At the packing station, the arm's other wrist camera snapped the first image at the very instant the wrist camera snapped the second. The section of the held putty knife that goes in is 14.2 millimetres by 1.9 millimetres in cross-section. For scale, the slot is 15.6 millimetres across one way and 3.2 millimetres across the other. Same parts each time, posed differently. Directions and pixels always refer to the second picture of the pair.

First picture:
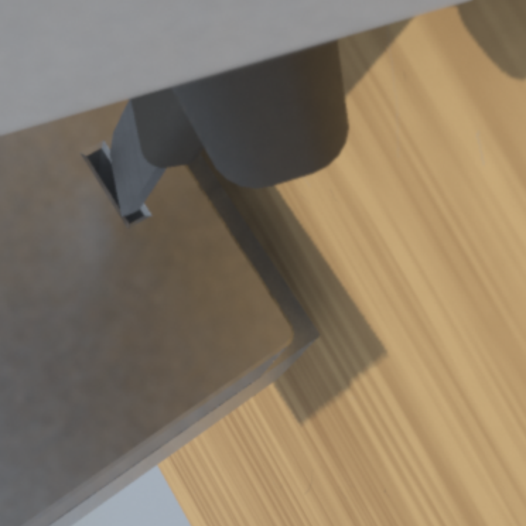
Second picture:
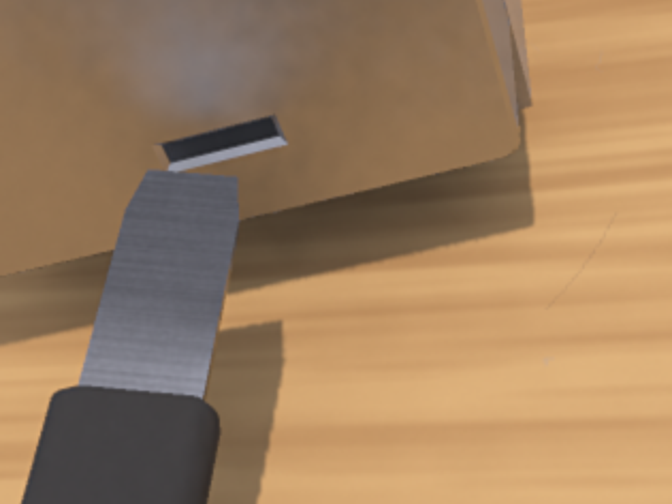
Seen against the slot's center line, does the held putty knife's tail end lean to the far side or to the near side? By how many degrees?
6° to the far side
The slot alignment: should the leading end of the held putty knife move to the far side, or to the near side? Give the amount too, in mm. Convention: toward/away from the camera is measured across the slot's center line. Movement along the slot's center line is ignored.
0.1 mm to the far side
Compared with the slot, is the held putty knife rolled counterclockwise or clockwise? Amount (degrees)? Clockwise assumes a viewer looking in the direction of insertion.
19° clockwise
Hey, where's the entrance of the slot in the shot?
x=219, y=144
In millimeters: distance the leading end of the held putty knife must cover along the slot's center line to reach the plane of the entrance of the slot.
7.2 mm

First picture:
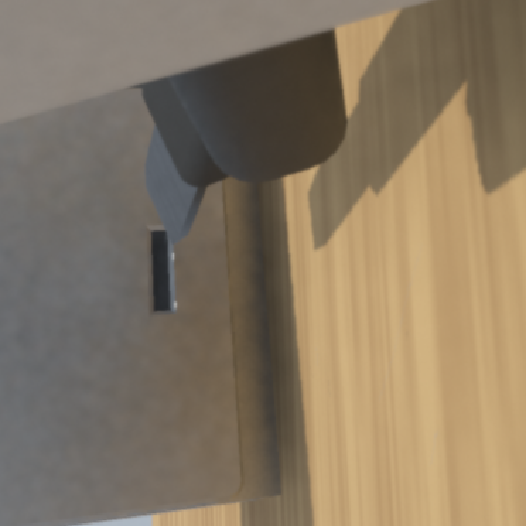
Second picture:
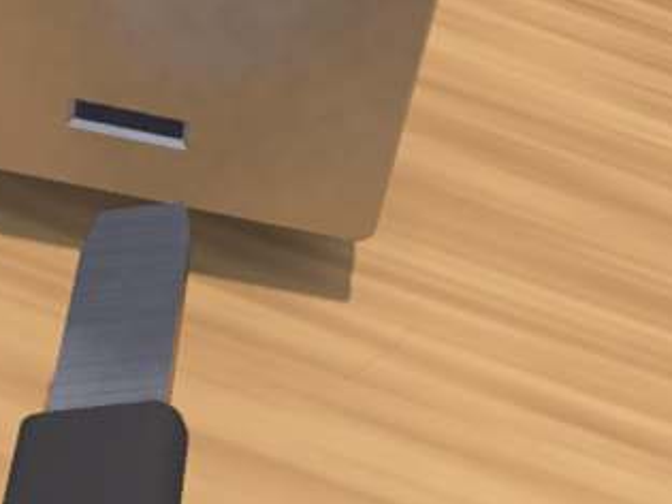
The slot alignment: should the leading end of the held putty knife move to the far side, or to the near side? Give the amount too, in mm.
2.4 mm to the far side
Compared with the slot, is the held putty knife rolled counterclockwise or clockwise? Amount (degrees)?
21° counterclockwise
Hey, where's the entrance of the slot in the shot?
x=128, y=123
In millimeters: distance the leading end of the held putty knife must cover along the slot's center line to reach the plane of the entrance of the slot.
19.3 mm

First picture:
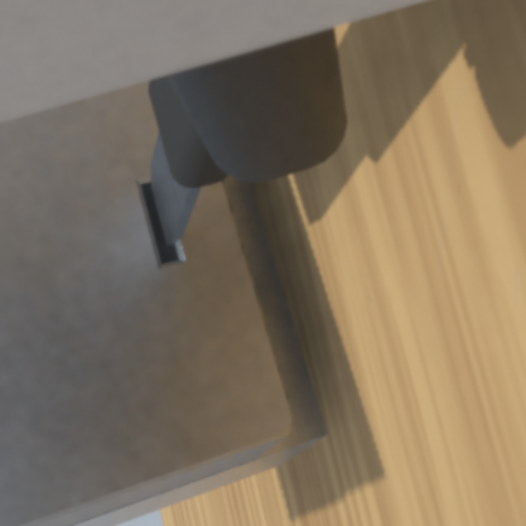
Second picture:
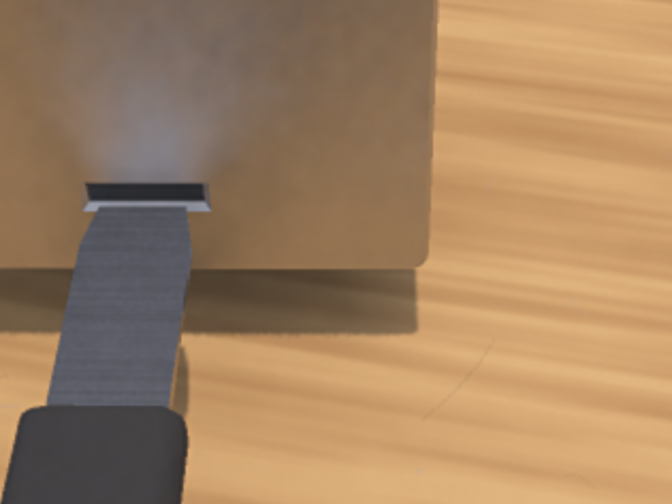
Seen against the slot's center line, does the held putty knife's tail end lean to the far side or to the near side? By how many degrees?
0°
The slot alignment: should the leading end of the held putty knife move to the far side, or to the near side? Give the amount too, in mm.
0.0 mm
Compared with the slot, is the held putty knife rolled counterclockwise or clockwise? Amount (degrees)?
0°
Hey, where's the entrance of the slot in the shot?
x=144, y=197
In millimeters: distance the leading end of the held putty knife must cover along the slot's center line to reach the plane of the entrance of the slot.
2.5 mm

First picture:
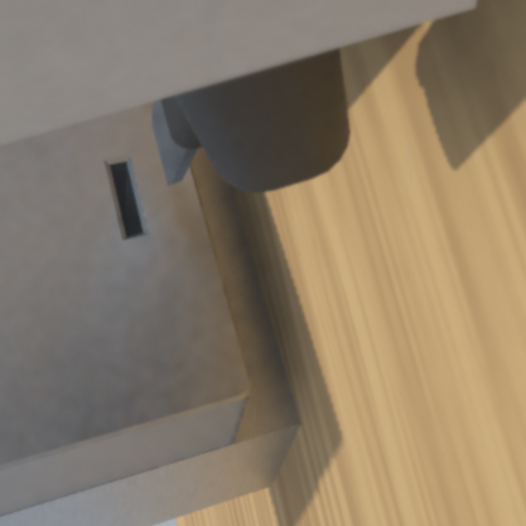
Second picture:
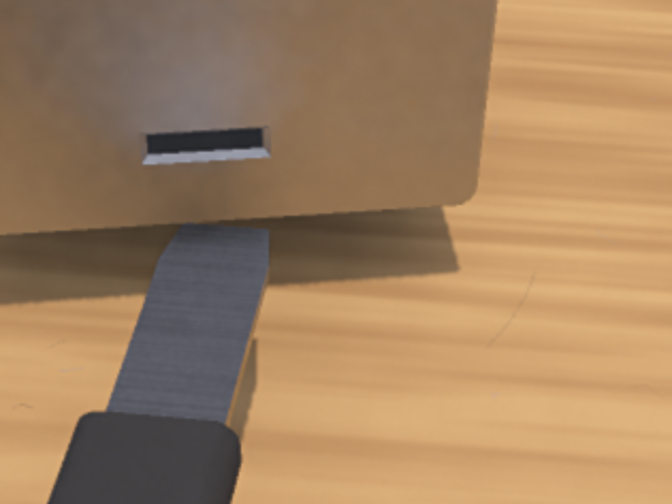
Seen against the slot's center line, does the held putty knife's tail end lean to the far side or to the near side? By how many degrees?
1° to the near side
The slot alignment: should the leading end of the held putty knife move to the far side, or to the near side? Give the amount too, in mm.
6.8 mm to the near side
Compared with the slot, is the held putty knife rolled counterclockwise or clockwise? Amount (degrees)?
2° counterclockwise
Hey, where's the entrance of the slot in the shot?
x=205, y=145
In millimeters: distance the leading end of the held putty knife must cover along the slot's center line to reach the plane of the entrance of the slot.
9.4 mm

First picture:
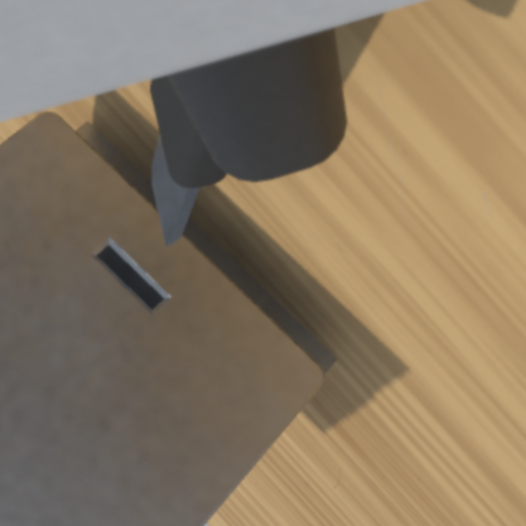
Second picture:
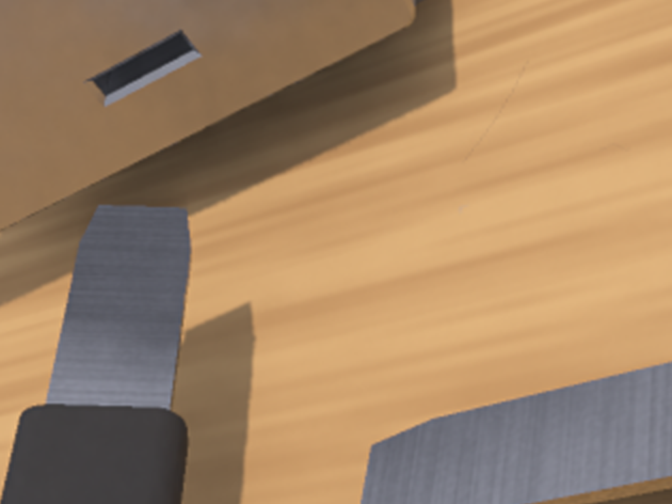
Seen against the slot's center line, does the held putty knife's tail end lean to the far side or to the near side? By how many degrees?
0°
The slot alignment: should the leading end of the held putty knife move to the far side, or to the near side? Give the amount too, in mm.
3.2 mm to the near side
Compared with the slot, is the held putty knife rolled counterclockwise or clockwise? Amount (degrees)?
32° clockwise
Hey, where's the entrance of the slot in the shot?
x=141, y=69
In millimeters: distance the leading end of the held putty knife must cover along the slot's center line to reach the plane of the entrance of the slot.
25.5 mm
